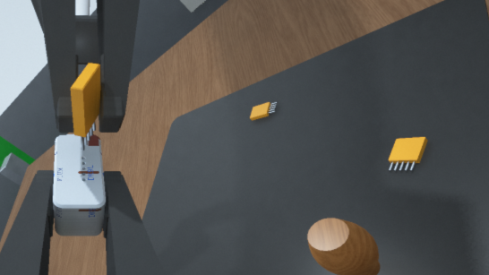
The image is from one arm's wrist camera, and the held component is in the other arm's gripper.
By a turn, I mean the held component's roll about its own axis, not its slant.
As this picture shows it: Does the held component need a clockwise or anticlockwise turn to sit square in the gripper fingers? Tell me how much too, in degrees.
anticlockwise, 22.5°
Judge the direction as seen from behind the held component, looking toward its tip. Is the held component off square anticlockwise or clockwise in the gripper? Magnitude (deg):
clockwise, 22.5°
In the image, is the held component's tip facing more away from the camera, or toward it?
away
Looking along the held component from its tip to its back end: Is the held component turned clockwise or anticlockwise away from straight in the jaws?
anticlockwise
